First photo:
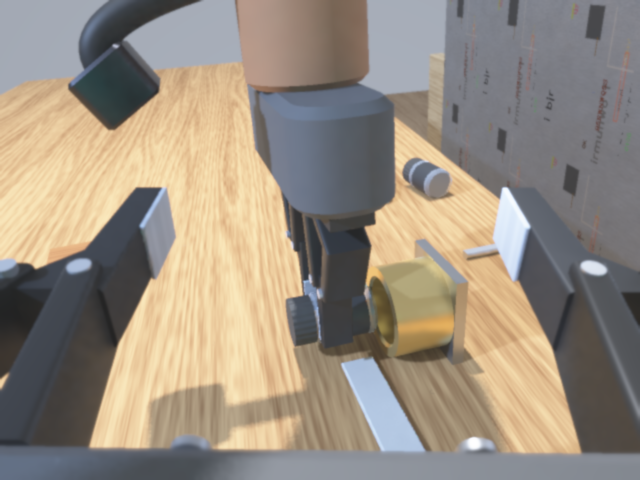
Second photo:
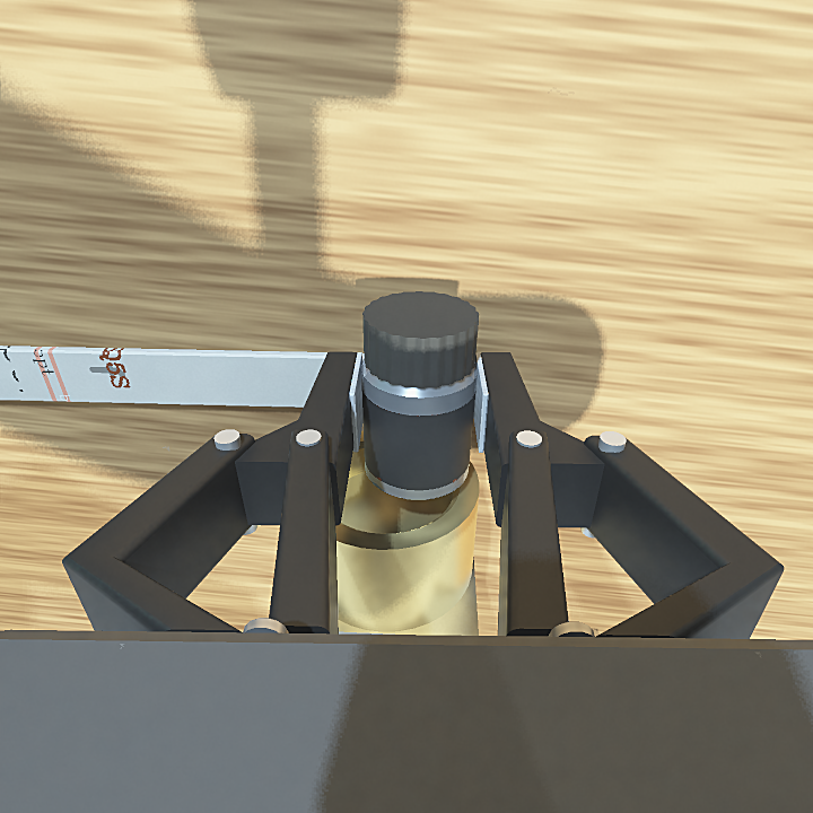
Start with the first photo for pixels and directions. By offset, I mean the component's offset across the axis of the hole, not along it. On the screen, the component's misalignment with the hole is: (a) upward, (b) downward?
(a) upward
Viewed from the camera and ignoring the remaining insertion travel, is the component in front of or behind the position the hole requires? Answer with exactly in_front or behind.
behind
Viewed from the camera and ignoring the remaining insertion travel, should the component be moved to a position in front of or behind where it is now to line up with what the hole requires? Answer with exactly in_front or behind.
in_front
